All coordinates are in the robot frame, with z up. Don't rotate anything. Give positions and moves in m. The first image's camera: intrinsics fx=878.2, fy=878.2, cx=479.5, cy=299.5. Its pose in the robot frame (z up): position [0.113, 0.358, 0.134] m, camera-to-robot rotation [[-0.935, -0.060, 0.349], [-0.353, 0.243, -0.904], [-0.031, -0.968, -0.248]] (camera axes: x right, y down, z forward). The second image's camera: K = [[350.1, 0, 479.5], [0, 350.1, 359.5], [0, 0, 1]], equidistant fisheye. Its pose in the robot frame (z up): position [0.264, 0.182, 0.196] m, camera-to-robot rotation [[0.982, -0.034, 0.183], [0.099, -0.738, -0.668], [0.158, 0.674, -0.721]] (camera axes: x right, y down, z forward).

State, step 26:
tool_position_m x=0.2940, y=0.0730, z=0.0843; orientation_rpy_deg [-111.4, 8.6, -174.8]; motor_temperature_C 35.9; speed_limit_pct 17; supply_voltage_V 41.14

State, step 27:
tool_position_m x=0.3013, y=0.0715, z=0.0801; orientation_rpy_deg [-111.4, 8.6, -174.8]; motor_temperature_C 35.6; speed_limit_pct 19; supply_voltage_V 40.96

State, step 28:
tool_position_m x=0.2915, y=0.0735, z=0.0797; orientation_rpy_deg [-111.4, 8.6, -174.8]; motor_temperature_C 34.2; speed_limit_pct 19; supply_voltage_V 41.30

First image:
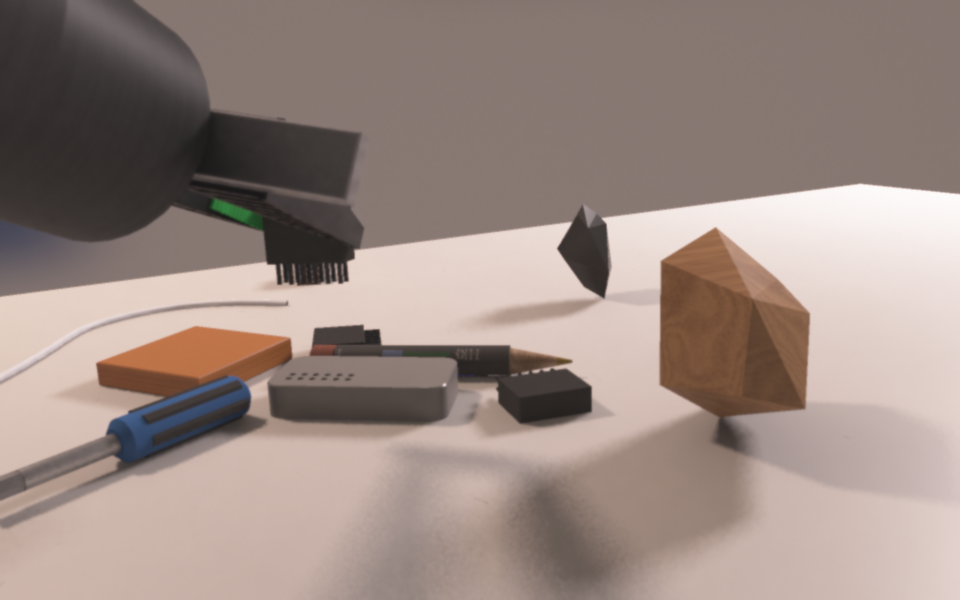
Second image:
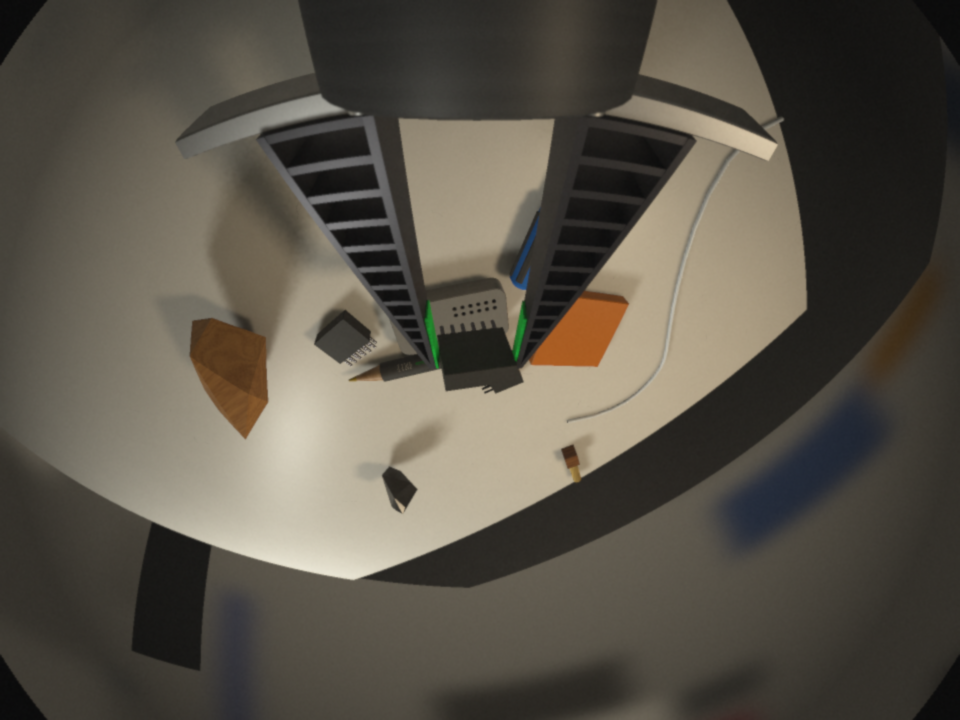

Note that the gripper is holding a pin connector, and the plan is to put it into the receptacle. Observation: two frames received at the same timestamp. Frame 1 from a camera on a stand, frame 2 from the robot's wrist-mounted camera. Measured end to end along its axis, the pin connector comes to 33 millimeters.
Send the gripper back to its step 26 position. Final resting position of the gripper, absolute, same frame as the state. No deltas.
x=0.2940, y=0.0730, z=0.0843
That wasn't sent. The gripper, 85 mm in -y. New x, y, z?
x=0.2915, y=-0.0115, z=0.0797
